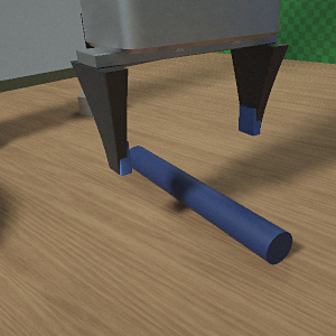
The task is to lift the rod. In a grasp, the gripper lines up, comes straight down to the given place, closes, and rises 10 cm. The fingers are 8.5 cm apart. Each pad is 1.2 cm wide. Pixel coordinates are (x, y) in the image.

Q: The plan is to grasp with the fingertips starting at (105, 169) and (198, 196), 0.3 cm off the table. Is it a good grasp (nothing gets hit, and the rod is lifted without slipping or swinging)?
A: No.
